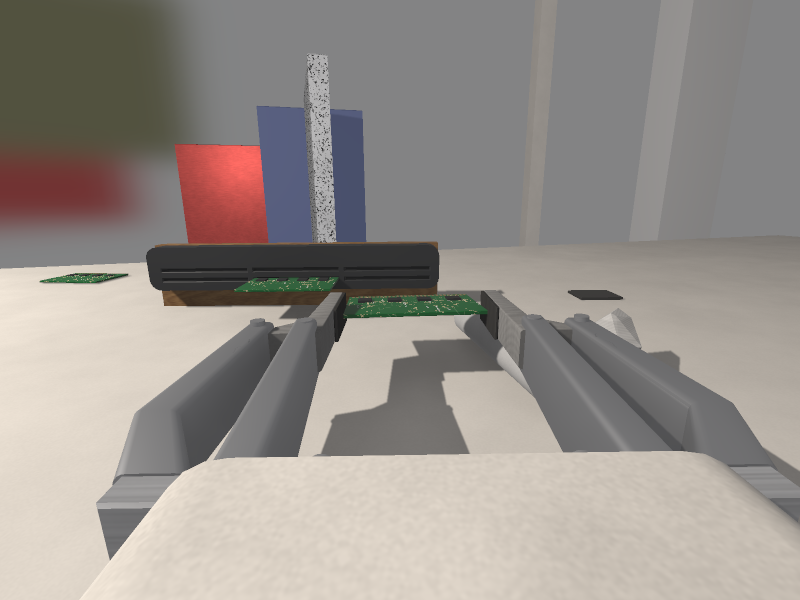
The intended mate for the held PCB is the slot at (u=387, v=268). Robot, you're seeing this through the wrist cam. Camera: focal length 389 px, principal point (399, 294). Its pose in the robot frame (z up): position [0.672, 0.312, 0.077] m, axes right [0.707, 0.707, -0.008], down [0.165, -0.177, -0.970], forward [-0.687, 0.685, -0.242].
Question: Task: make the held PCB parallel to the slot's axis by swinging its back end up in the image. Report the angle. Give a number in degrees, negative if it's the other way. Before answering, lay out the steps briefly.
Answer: Leading end at (408, 296)
30 mm back along its center line: (413, 309)
If it were straight, that would be at (410, 314)
The difference has a component of 4.7 px up in the image
At about 2.21 px/mm, that's 4.7 / 2.21 = 2.1 mm
Its back end leans asin(2.1 / 30) = 4° that way, so its leading end points down in the image
Answer: -4
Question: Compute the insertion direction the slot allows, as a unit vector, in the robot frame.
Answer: [-0.71, 0.70, 0.00]
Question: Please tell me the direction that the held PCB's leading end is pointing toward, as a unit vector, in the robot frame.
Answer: [-0.75, 0.66, -0.07]
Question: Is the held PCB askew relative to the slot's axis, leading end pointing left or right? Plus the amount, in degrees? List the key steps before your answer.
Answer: Leading end at (408, 296)
30 mm back along its center line: (413, 309)
If it were straight, that would be at (410, 314)
The difference has a component of 3.8 px right
At about 2.3 px/mm, that's 3.8 / 2.3 = 1.7 mm
Its back end leans asin(1.7 / 30) = 3° that way, so its leading end points left
Answer: left, 3 degrees
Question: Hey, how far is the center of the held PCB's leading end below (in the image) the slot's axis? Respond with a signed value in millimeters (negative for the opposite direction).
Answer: 0.7
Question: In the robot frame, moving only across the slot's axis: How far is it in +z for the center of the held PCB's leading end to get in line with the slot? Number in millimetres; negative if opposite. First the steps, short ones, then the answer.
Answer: Move right ≈ -12.6 mm, along [0.70, 0.71, -0.01]
Move down in the image ≈ -0.7 mm, along [-0.01, -0.01, -1.00]
z: -12.6 × -0.01 + -0.7 × -1.0 = 0.8 mm
Answer: 0.8
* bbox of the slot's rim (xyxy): [345, 266, 428, 270]
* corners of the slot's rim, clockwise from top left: (345, 267), (428, 266), (428, 269), (345, 270)
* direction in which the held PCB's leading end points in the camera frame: [-0.06, -0.17, 0.98]
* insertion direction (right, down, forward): [-0.01, -0.24, 0.97]
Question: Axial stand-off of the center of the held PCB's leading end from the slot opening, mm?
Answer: Hard to tell from nearly end-on: roughly 70 to 98 mm. A look from the side would settle it.
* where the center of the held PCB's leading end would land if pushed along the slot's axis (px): (405, 269)
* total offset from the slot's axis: 12.7 mm
